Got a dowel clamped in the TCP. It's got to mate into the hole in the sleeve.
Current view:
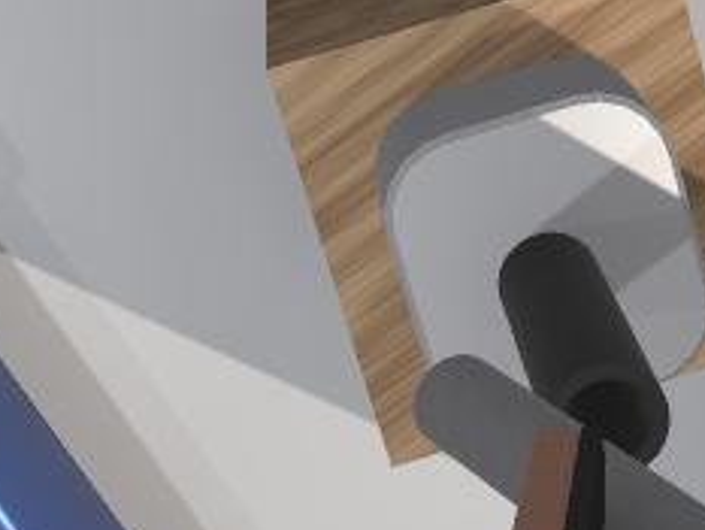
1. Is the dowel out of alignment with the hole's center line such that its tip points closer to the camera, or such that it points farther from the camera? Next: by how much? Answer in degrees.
7° closer
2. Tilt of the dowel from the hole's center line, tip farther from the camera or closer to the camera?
closer
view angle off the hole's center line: 23°
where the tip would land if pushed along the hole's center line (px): (420, 266)
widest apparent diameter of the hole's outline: 89 px
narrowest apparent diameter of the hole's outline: 81 px
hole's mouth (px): (609, 422)
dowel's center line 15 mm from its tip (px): (543, 460)
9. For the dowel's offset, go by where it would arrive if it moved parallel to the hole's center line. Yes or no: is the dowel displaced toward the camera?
Yes
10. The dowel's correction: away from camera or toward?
Away from the camera.
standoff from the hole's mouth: 3.5 cm
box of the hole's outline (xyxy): [565, 381, 652, 464]
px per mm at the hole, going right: 10.5
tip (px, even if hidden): (452, 397)
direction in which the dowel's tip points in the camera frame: [-0.54, -0.19, 0.82]
